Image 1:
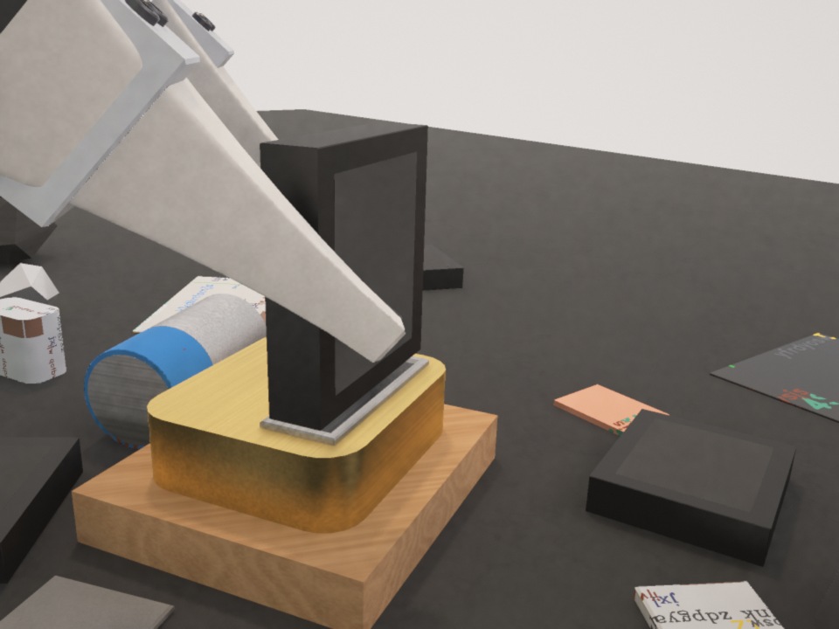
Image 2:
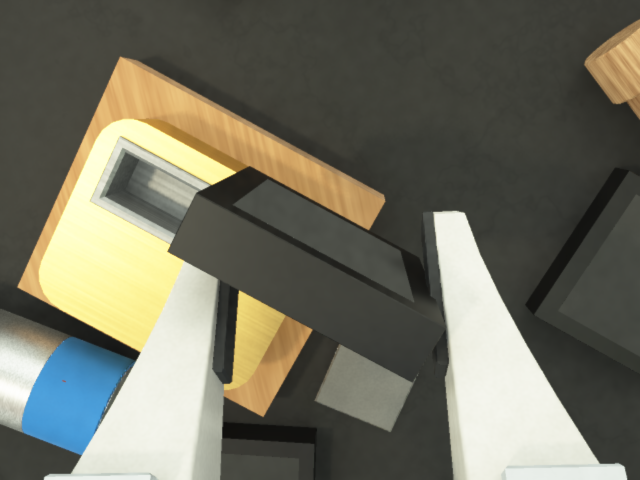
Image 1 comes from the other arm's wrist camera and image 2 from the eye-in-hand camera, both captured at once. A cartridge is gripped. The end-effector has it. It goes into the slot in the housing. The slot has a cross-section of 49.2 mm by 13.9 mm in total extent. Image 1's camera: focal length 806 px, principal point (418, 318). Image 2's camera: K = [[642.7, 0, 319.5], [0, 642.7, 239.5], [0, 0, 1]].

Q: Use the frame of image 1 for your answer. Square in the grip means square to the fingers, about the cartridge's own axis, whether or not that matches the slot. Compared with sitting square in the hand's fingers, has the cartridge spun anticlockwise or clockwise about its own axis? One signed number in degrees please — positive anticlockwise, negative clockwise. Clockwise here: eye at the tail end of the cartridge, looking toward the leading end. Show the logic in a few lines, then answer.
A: Across its leading end, its midline runs from (329, 376) to (376, 386)
Square in the fingers, that would run from (326, 381) to (379, 380)
So it's rolled about 32° clockwise
=> -32
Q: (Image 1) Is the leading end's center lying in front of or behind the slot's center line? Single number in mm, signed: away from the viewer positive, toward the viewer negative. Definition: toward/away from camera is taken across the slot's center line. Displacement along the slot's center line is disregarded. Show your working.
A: Image 1: leading end at (352, 381), slot at (352, 387)
Image 2: leading end at (324, 231), slot at (193, 217)
Let g be the gap along the axis, d the offset away from image 1's camera, and s the offset to the right in image 1
s ≈ 0.1 mm
In image 1 it looks 1.2 mm out along the axis: 0.91 g + 0.4 d = 1.2
In image 2 it looks -24.5 mm out along the axis: 0.3 g + 0.81 d - 0.51 s = -24.5
Solving: g = 17.4 mm, d = -36.6 mm
=> -36.6
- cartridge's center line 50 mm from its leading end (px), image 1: (353, 141)
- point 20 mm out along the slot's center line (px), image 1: (352, 314)
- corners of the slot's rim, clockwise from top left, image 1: (278, 418), (371, 352), (414, 360), (329, 430)
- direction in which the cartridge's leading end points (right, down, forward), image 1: [-0.03, 0.94, 0.33]
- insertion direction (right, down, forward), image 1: [-0.03, 0.95, 0.32]
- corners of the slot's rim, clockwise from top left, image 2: (124, 152), (284, 238), (261, 281), (103, 197)
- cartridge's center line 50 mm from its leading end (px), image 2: (307, 287)
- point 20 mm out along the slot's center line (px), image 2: (172, 231)
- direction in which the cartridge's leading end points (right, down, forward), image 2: [0.06, -0.20, 0.98]
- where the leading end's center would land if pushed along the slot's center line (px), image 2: (328, 219)
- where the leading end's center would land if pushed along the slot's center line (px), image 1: (352, 455)
